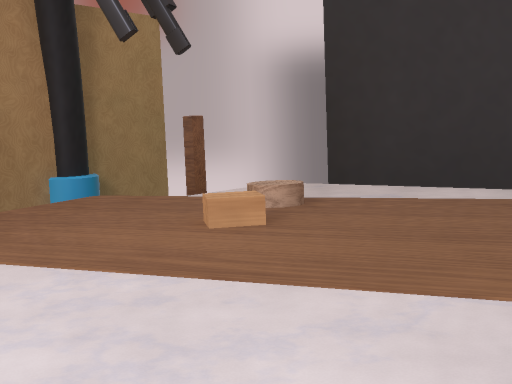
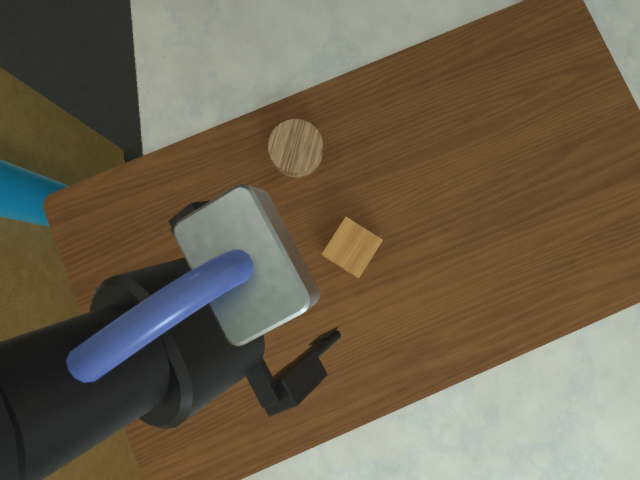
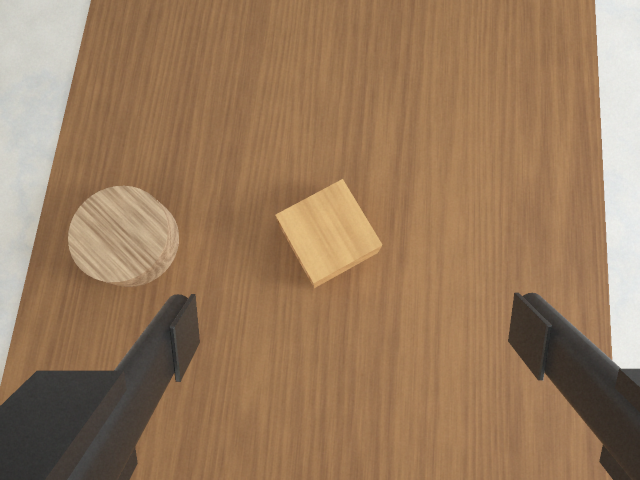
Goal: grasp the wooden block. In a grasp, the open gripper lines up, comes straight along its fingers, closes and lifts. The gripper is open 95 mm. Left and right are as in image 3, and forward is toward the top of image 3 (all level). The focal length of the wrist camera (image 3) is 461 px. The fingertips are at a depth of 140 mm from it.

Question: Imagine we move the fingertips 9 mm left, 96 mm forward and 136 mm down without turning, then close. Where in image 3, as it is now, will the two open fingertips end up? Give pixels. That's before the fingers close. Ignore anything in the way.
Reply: [247, 177] and [396, 176]

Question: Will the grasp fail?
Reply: Yes

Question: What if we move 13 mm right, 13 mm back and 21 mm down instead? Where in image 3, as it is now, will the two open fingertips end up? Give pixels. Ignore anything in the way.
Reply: [251, 360] and [528, 359]

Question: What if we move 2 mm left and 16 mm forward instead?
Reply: [194, 266] and [499, 264]

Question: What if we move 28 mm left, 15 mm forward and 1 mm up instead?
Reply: [109, 267] and [415, 266]

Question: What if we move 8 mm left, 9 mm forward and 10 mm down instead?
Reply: [182, 293] and [469, 292]

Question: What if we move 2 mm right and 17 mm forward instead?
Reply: [208, 263] and [513, 262]

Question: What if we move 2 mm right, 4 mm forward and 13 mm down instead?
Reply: [213, 307] and [499, 305]
